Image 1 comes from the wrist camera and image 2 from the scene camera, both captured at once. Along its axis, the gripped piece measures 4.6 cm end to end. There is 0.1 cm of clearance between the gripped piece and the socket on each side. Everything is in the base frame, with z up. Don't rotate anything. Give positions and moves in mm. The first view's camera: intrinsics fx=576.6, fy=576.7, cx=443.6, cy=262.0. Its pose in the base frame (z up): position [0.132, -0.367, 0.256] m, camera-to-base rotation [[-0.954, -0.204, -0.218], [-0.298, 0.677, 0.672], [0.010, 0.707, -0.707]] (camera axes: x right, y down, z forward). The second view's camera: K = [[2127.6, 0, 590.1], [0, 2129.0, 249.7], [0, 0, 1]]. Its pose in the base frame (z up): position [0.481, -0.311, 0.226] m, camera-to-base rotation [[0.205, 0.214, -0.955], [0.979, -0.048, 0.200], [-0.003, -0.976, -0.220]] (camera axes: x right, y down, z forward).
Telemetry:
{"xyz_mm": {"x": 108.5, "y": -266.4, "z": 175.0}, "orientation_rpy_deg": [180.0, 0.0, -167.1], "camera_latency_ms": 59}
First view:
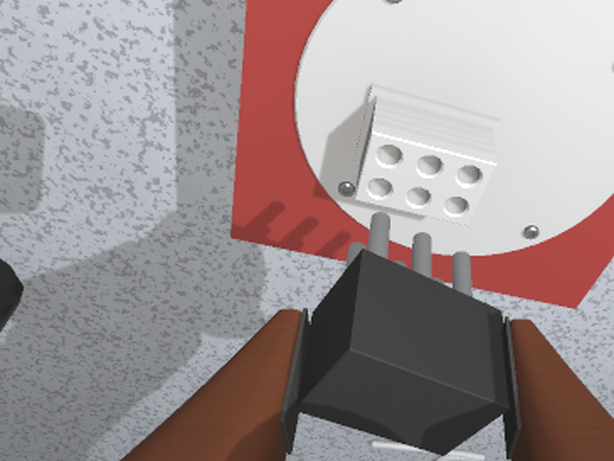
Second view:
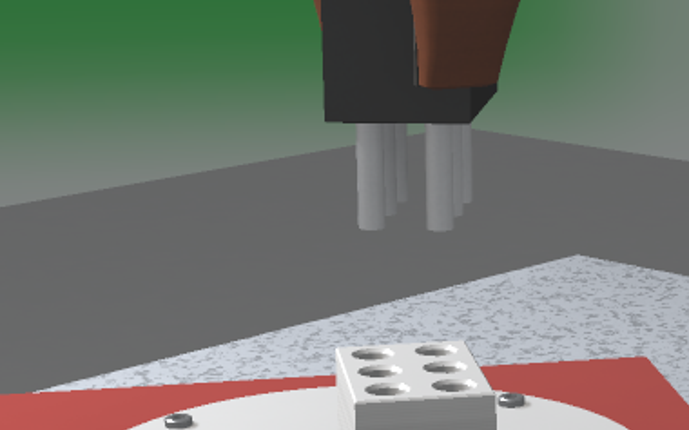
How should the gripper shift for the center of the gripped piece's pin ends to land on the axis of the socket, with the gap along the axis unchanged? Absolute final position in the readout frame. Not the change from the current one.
{"x": 105.5, "y": -267.5, "z": 175.0}

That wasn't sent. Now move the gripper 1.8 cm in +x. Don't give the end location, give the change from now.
{"x": 18.0, "y": 0.0, "z": 0.0}
